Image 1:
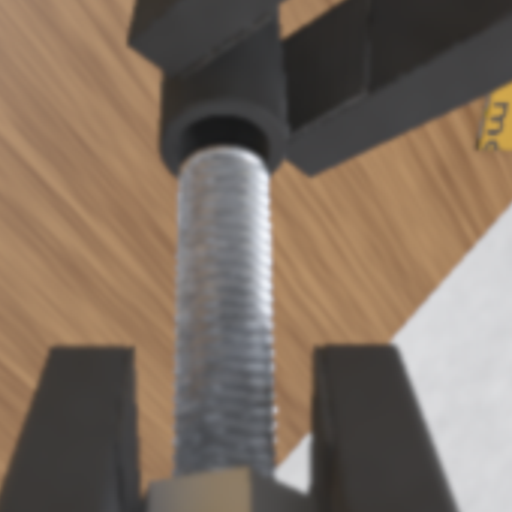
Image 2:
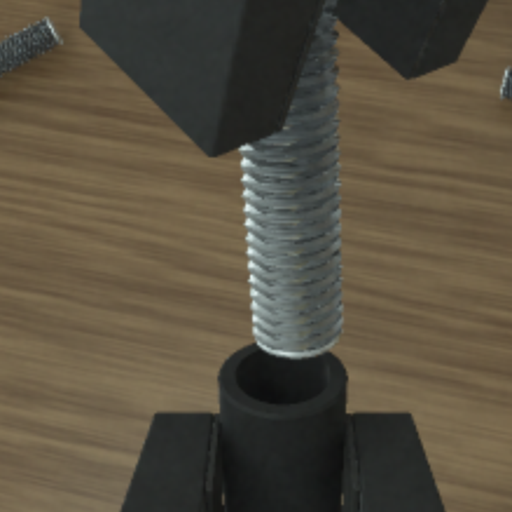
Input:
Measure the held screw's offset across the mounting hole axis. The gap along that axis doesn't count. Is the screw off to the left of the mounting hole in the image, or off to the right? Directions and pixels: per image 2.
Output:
It's off to the right.
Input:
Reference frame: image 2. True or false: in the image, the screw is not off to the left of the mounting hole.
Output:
True
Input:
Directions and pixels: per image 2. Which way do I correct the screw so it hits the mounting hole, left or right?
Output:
left
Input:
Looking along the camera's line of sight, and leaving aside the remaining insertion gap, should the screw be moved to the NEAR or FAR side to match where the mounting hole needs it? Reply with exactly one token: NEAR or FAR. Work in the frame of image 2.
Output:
FAR
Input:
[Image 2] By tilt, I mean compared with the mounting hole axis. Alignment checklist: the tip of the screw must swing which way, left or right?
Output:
left
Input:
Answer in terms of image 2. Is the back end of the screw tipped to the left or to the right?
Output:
left
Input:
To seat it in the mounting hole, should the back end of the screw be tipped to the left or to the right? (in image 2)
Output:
right
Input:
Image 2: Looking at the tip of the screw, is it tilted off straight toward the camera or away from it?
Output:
Toward
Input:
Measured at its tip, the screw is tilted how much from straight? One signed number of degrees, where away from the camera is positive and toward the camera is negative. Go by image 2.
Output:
-3°
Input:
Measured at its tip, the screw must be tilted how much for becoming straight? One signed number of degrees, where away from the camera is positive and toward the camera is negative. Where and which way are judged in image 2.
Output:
+3°
